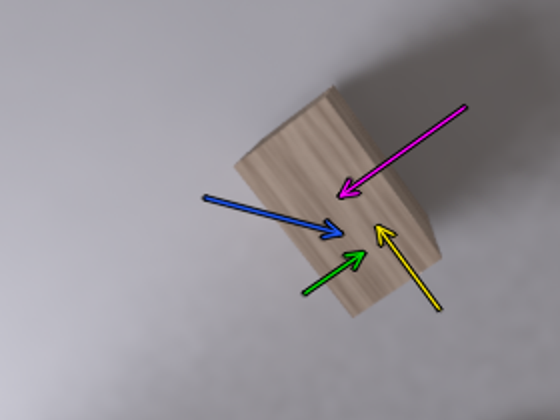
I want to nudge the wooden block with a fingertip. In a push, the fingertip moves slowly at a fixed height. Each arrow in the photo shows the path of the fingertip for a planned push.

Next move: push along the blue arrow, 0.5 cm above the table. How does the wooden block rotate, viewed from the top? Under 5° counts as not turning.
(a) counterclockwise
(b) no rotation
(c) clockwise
a
